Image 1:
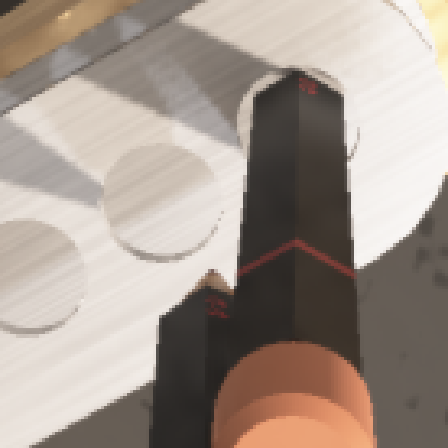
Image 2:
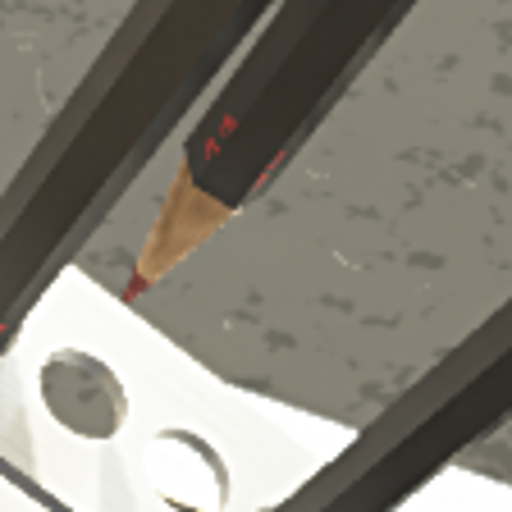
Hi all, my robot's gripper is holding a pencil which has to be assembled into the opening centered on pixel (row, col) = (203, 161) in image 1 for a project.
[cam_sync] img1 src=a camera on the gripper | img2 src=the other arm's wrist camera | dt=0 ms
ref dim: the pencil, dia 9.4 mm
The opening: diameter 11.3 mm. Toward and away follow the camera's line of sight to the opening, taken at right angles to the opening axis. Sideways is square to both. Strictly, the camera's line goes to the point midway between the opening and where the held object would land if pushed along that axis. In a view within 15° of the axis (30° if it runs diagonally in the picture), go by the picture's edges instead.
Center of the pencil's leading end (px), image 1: (212, 274)
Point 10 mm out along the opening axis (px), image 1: (154, 231)
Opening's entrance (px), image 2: (83, 393)
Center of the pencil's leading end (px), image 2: (125, 300)
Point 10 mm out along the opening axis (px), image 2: (128, 341)
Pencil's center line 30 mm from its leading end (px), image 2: (273, 103)
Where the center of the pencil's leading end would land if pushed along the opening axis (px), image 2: (88, 344)
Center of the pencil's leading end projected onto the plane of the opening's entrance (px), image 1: (215, 250)
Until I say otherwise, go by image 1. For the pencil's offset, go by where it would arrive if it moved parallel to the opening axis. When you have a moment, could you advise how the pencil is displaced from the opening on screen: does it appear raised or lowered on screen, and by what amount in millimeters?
Lowered, 4.4 mm
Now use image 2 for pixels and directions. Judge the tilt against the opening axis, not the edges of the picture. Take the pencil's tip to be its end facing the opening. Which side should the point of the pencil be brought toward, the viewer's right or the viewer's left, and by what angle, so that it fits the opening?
The viewer's left, 2.3°
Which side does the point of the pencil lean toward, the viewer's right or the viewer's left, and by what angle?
The viewer's right, 2.3°
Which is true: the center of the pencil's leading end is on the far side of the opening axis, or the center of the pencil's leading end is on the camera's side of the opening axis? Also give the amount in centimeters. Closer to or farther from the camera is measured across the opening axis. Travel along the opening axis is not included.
Far side, 0.59 cm
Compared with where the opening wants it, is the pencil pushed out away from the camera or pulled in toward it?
Pushed out
